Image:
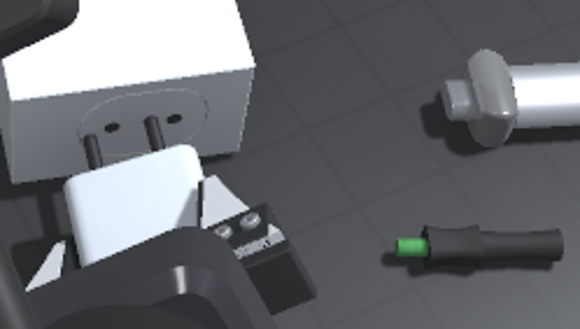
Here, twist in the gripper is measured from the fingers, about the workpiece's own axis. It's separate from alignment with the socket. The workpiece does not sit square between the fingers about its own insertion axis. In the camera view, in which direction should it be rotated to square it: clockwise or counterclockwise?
Counterclockwise
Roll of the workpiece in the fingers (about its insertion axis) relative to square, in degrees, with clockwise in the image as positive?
14.1°
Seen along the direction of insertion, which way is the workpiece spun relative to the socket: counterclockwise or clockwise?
It's spun counterclockwise.
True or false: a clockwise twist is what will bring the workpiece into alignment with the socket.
True
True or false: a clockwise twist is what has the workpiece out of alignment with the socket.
False
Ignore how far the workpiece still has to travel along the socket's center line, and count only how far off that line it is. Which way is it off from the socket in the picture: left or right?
Left
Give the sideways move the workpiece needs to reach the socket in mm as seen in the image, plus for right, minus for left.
+7.2 mm
